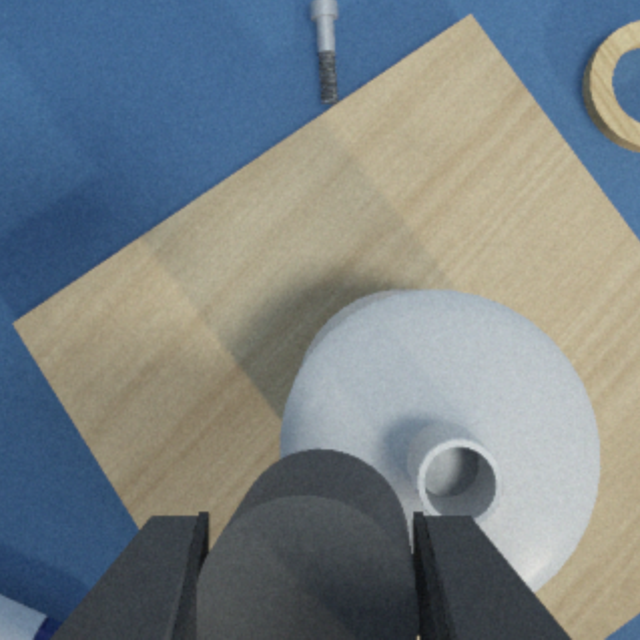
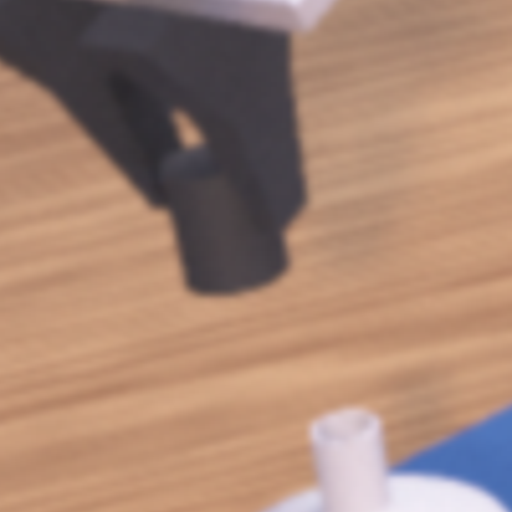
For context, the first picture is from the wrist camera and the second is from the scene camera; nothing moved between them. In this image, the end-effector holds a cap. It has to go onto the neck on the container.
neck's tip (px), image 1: [460, 483]
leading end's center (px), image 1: [321, 538]
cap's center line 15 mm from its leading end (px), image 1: [309, 595]
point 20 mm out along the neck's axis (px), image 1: [491, 531]
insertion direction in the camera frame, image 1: [0.02, 0.15, 0.99]
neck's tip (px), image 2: [344, 427]
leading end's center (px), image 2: [238, 276]
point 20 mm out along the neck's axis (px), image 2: [323, 302]
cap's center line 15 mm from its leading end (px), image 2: [218, 181]
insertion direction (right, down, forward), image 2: [0.14, 0.93, 0.33]
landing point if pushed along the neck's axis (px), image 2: [261, 409]
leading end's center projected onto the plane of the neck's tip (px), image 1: [323, 485]
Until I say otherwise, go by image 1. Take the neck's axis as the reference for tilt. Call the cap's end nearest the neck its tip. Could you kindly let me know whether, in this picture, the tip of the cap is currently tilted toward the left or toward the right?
The tip is tilted toward the right.
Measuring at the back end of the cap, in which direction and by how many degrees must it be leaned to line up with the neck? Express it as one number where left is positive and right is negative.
-3°
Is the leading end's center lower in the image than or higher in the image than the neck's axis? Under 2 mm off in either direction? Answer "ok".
ok
